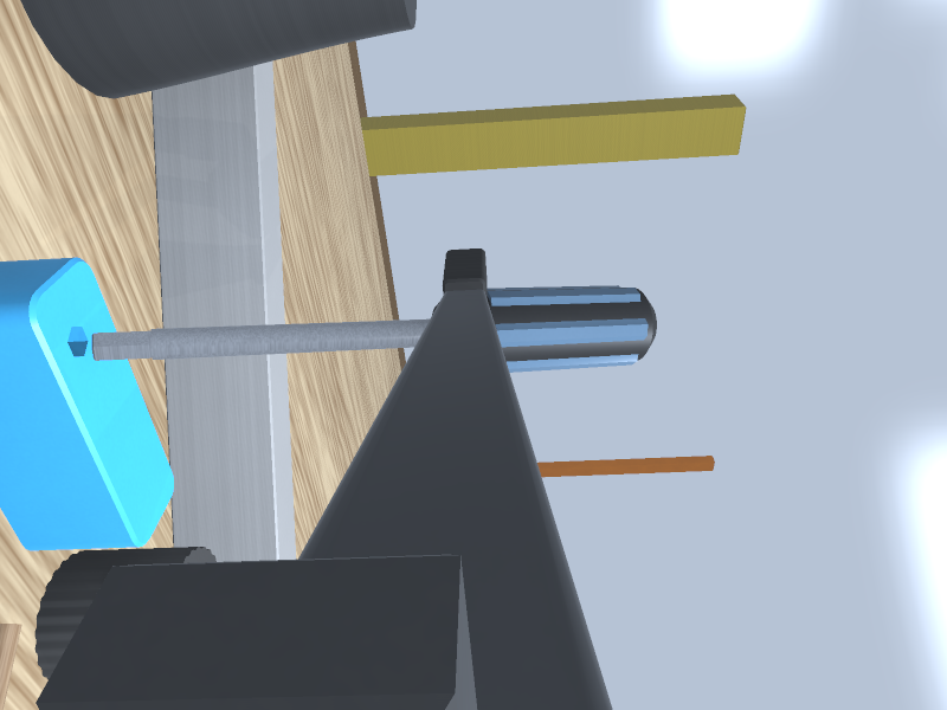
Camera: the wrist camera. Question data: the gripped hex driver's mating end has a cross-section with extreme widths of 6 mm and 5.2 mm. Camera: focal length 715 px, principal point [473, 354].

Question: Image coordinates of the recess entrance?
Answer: [78, 341]
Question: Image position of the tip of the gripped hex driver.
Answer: [93, 346]
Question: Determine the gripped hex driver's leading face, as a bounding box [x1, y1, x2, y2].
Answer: [91, 333, 96, 360]
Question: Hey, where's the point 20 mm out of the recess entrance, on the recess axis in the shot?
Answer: [183, 336]
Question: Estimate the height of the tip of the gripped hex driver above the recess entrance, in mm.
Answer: 2 mm
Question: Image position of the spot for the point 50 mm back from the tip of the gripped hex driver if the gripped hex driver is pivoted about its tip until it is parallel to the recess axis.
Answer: [358, 334]
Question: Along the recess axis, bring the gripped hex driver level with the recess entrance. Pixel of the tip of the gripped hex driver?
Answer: [82, 347]
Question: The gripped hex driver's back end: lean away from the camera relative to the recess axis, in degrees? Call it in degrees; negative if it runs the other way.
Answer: 21.7
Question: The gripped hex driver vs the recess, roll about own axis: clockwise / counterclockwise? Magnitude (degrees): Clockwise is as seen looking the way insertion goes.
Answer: Clockwise, 0.5°
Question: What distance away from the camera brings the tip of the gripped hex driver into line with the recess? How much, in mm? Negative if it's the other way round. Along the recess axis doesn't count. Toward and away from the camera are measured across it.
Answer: -1
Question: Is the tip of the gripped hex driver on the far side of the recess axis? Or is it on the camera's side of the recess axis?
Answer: Far side
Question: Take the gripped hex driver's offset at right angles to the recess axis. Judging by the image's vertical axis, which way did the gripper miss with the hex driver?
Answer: Down
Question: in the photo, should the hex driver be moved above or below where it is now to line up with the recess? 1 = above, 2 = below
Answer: 1
